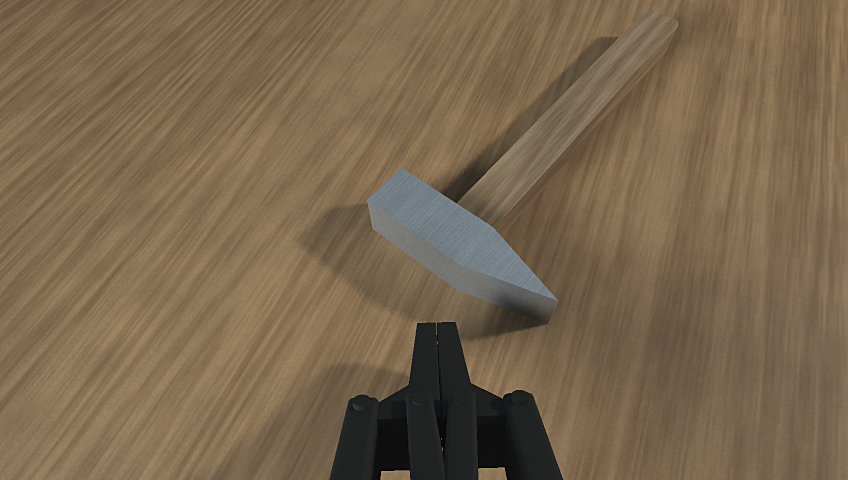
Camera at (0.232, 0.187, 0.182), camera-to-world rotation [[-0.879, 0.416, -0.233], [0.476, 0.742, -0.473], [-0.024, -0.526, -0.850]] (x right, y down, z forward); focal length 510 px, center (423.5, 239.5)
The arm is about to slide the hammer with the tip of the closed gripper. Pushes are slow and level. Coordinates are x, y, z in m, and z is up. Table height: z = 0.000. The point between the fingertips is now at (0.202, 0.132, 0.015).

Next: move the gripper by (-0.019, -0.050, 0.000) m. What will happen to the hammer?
It slides, and turns clockwise by about 10° (seen from above).

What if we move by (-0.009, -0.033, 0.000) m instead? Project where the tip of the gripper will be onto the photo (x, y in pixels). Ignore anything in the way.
(415, 258)
